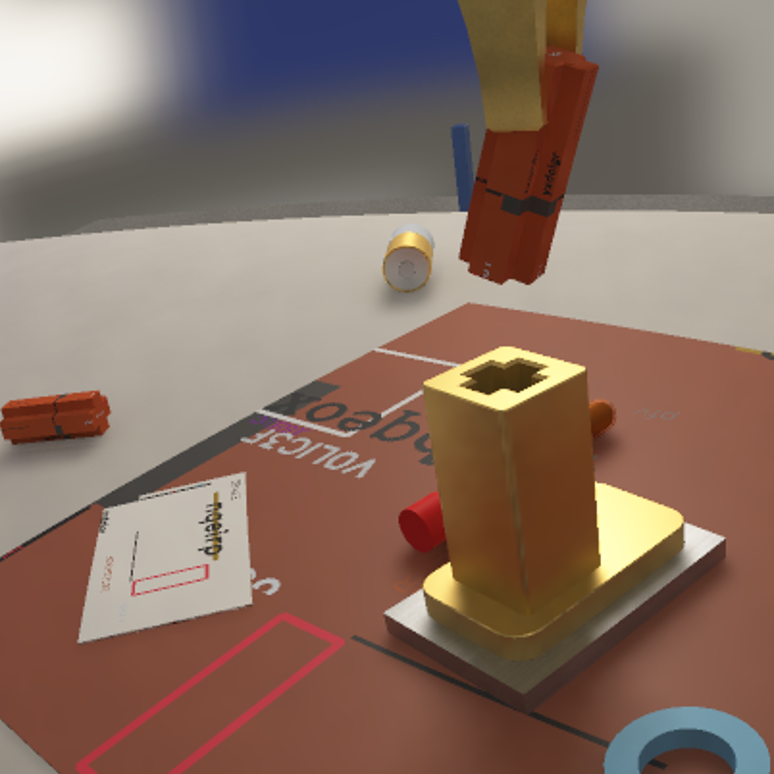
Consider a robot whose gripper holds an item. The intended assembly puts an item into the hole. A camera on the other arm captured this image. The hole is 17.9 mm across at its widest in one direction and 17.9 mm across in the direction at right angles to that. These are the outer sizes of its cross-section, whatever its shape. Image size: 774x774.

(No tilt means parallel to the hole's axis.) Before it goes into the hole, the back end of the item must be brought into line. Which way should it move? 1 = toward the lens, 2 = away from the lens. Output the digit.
2
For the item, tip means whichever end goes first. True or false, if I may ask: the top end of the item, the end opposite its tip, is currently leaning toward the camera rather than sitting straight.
True
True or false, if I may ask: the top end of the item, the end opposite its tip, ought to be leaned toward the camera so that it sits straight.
False
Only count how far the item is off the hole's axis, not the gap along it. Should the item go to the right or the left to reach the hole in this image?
The left
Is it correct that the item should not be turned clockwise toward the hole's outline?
No
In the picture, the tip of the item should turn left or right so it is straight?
right
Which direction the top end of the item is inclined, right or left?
It is inclined to the right.
